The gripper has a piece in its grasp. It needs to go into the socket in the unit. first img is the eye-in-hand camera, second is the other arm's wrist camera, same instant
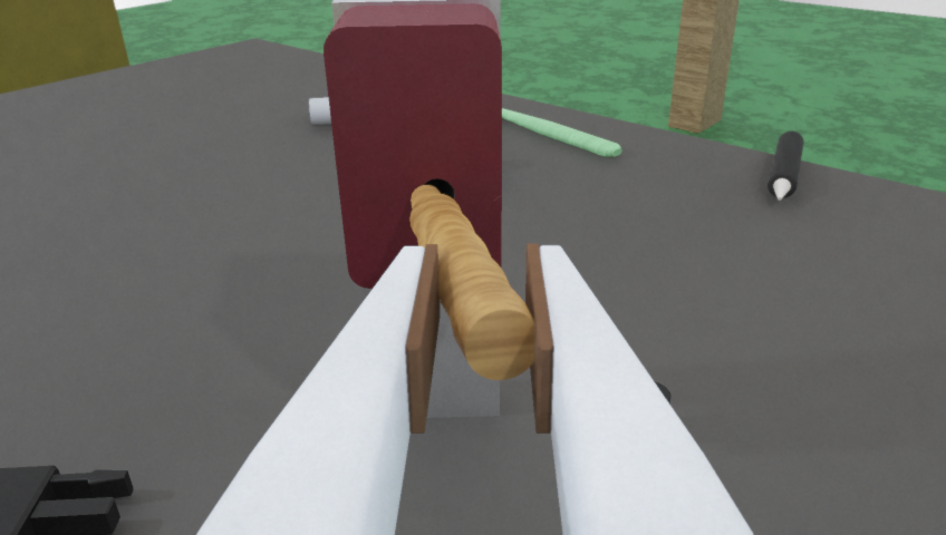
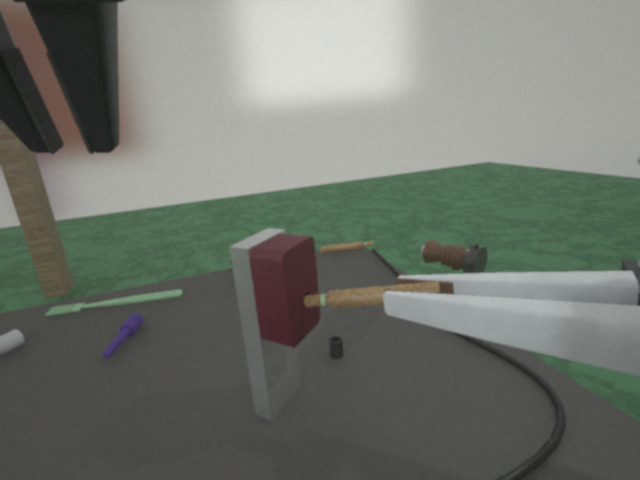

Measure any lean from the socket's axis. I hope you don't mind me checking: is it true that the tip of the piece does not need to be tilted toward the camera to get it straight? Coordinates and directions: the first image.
No

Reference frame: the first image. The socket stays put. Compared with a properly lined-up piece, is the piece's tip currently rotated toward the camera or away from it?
The tip is rotated 11° away from the camera.

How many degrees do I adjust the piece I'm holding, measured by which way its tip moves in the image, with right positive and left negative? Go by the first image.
8°

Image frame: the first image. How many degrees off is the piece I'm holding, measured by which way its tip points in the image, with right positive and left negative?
-8°
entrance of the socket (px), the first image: [437, 194]
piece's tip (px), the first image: [426, 199]
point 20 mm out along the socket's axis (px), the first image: [435, 232]
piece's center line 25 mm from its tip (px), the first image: [440, 227]
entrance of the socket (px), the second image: [307, 298]
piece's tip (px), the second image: [306, 301]
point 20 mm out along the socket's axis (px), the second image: [334, 303]
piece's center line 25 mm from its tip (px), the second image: [342, 298]
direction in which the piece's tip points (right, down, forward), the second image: [-0.92, 0.14, 0.38]
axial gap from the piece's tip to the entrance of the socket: 1.0 mm
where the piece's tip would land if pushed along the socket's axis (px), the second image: [305, 300]
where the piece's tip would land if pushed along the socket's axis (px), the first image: [426, 198]

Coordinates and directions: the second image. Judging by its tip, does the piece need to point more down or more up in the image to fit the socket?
up

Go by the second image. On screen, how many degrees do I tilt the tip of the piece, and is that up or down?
14°, up
